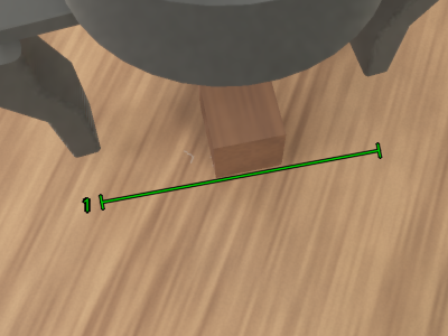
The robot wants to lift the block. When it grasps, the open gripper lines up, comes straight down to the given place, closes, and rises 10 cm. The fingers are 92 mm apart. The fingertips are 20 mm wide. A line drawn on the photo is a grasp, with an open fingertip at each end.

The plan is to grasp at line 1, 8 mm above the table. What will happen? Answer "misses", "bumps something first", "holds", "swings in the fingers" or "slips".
holds
